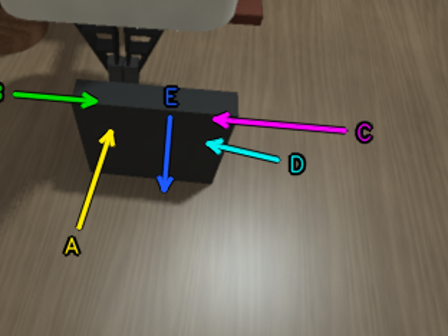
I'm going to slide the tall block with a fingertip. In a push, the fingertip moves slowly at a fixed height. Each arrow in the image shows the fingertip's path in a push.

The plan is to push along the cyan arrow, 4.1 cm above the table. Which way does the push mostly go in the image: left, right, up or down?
left

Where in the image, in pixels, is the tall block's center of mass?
(152, 138)

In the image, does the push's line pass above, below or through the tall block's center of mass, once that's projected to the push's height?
Through it

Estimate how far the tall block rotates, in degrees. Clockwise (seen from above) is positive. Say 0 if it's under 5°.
0
